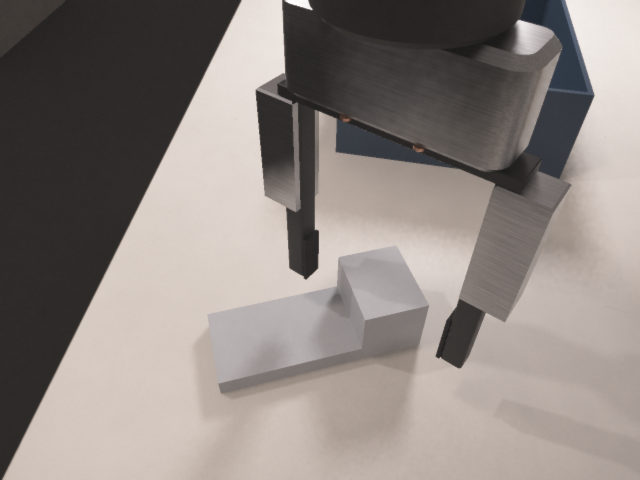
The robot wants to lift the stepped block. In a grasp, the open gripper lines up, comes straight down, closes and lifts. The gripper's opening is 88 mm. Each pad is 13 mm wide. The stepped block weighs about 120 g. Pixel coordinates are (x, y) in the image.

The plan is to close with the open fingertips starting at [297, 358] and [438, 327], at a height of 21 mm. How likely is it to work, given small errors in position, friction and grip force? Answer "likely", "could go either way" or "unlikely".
could go either way
